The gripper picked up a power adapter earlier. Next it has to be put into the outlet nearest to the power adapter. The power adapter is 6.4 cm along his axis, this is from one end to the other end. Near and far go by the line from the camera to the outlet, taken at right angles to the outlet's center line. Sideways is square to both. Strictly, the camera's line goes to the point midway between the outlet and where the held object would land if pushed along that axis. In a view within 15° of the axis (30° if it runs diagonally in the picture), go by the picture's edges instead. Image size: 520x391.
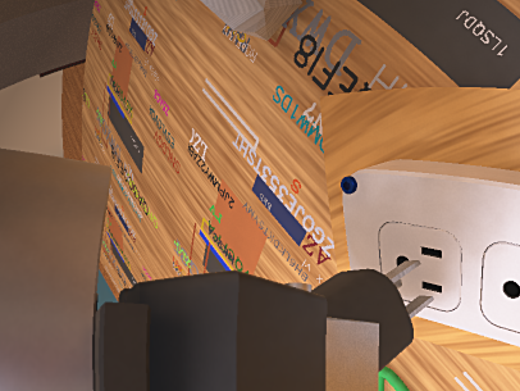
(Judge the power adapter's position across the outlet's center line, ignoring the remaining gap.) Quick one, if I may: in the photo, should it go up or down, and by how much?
Up, 2 mm
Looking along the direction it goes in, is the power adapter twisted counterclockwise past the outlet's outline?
Yes.
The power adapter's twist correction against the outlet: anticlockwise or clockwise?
The twist correction is clockwise.
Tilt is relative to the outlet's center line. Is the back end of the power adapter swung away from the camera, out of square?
Yes
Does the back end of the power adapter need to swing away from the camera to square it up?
No
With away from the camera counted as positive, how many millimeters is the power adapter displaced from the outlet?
3 mm
